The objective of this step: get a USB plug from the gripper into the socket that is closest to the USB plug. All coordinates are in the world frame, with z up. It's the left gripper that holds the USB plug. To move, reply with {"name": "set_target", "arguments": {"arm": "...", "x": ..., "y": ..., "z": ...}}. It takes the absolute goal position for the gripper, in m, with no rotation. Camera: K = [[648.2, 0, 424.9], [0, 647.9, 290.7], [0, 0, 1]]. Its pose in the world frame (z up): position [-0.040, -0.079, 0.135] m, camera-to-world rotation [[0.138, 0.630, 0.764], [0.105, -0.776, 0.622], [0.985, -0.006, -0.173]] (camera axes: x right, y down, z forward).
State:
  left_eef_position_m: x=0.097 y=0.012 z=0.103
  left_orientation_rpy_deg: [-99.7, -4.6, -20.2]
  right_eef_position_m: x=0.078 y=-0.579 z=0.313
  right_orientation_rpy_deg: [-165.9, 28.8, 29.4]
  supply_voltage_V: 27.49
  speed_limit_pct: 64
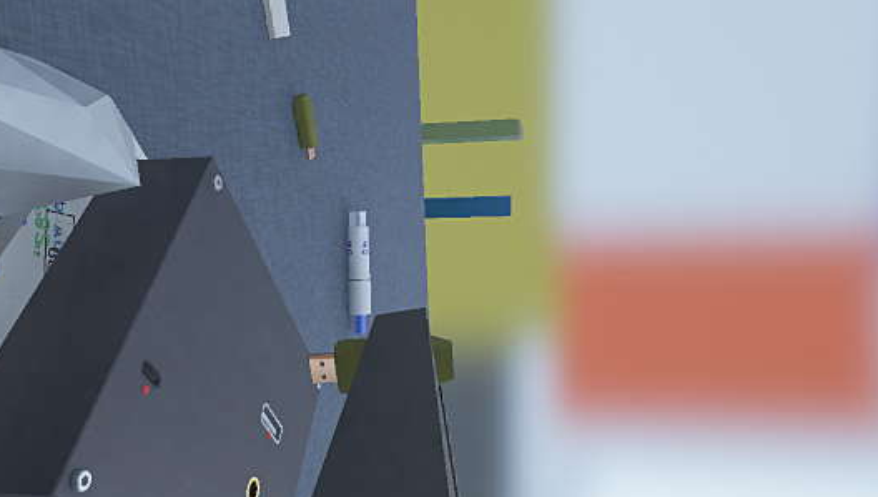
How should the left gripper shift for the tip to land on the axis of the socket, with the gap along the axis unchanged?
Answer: {"name": "set_target", "arguments": {"arm": "left", "x": 0.091, "y": 0.006, "z": 0.103}}
